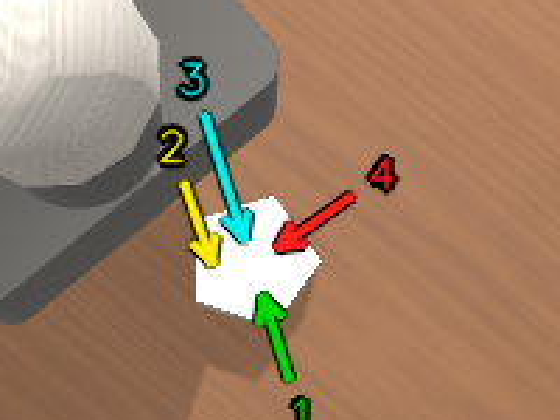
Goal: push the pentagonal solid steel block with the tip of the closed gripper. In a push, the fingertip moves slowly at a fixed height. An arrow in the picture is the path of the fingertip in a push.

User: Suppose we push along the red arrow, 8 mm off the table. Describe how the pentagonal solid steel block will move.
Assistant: It slides along with almost no turn.
